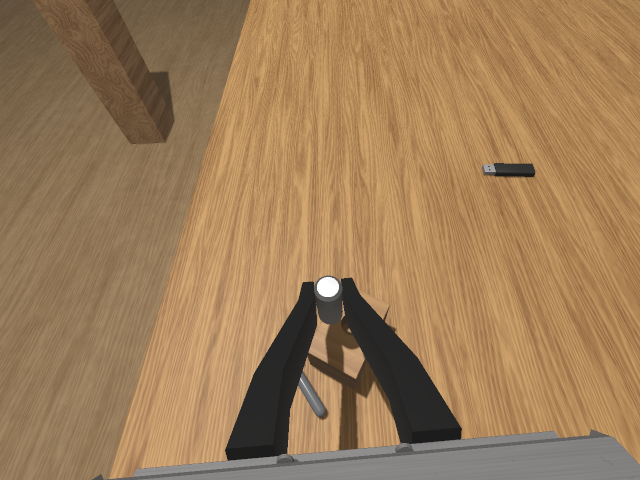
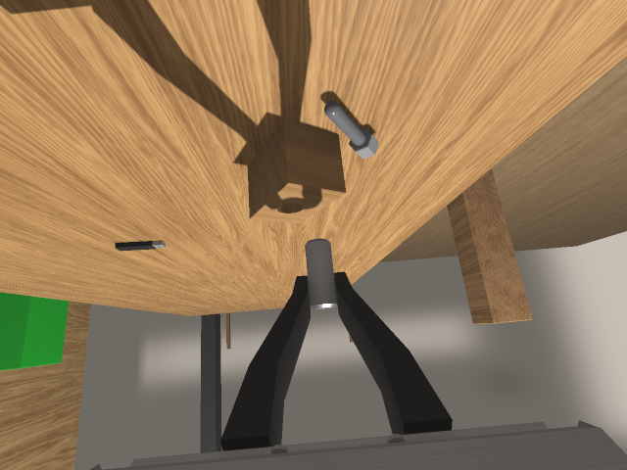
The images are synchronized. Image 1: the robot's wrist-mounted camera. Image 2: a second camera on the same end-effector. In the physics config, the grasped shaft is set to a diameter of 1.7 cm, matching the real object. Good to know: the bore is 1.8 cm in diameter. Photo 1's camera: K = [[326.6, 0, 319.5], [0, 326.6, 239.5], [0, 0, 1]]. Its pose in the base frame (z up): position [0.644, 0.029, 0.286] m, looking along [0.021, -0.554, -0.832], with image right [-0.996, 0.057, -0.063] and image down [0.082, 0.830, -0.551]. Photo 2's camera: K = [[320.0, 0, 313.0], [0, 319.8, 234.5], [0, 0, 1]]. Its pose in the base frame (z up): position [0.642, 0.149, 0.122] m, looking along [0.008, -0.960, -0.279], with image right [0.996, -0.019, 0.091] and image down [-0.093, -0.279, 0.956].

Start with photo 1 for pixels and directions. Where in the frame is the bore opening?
x=352, y=323
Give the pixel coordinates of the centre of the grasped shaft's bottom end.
x=330, y=313
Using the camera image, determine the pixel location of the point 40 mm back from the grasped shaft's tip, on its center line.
x=328, y=289
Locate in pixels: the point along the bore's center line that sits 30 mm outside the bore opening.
x=353, y=308
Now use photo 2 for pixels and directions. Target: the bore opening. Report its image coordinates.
x=290, y=208
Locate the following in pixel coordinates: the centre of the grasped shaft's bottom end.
x=317, y=241
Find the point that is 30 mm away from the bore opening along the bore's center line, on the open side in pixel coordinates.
x=293, y=251
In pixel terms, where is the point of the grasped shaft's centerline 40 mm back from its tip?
x=323, y=303
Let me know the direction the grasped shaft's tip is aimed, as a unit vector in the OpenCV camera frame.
[-0.09, -0.96, 0.28]
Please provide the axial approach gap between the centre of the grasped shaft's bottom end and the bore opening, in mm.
24.6 mm
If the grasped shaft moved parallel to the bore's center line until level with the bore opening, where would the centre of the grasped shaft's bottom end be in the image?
x=314, y=206
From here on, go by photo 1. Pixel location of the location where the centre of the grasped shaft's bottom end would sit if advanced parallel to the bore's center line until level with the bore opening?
x=331, y=325
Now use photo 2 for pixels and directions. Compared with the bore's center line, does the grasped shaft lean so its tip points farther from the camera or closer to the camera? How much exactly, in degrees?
0°
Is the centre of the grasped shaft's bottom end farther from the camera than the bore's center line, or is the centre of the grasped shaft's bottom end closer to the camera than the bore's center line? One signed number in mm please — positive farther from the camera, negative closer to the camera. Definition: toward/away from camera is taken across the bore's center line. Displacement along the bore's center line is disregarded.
-0.4
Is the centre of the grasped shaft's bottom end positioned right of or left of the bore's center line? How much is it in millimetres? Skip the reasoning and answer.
right, 16.1 mm
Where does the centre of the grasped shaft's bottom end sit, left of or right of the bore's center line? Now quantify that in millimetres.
right, 16.1 mm
